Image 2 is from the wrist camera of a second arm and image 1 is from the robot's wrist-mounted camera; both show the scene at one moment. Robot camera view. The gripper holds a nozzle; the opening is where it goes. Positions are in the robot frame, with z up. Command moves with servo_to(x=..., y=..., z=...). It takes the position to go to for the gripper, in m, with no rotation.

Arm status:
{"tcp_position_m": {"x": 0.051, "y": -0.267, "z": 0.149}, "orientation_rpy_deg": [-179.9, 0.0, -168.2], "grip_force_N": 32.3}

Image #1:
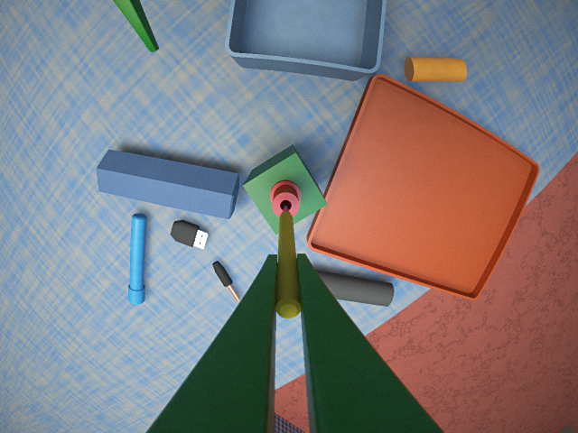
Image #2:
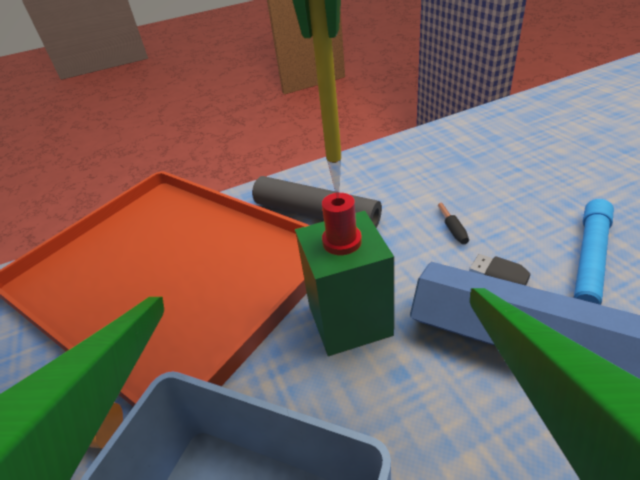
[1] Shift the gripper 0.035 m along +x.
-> servo_to(x=0.086, y=-0.267, z=0.149)
